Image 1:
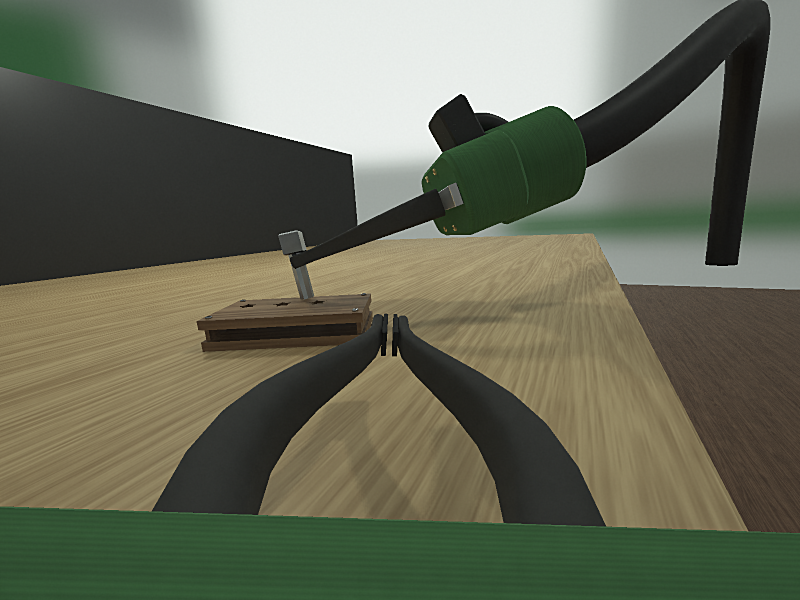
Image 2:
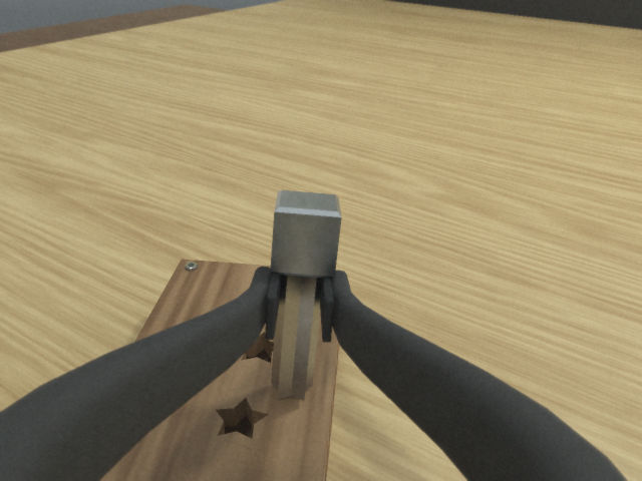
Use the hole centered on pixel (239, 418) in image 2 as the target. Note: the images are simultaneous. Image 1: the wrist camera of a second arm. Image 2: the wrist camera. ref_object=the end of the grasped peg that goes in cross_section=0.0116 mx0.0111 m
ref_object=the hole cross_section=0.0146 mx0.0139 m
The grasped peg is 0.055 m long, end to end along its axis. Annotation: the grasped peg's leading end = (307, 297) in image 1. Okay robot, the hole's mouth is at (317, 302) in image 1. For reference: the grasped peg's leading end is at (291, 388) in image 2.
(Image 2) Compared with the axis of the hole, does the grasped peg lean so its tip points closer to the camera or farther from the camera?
closer
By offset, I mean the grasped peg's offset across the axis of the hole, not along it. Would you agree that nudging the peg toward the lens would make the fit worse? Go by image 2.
No
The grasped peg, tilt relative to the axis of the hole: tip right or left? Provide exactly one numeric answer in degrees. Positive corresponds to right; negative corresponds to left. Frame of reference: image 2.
-5
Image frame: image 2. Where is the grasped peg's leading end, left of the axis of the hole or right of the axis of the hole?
right
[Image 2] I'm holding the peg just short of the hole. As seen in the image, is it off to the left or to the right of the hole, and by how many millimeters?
To the right, 14.1 mm
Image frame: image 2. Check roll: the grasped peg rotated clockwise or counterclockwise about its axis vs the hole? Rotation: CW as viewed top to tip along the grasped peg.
counterclockwise
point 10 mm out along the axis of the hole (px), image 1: (315, 290)
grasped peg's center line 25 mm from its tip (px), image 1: (299, 268)
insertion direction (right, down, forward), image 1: [0.06, 0.97, 0.23]
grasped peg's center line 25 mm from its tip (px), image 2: (298, 309)
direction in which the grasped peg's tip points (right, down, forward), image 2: [-0.09, 0.93, 0.37]
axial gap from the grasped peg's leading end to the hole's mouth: 1.4 mm
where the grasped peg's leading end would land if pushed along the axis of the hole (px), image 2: (291, 392)
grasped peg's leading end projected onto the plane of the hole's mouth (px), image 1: (308, 299)
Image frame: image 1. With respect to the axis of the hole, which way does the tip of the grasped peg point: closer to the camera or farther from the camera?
closer
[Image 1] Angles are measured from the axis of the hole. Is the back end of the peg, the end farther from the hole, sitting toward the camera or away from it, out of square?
Away from it
